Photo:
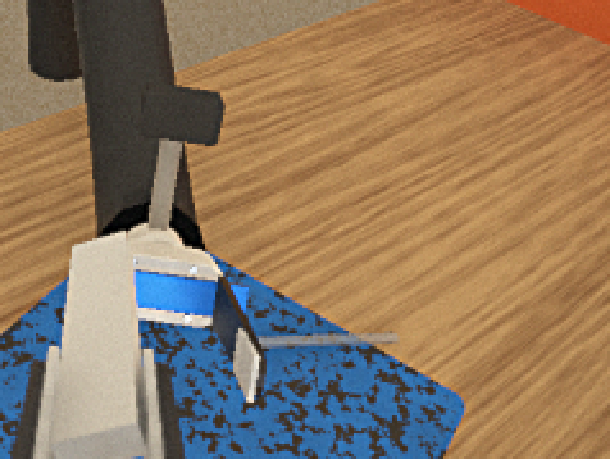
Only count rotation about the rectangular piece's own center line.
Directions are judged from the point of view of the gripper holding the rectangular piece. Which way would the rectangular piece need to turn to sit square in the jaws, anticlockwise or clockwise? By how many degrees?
Clockwise, 18°
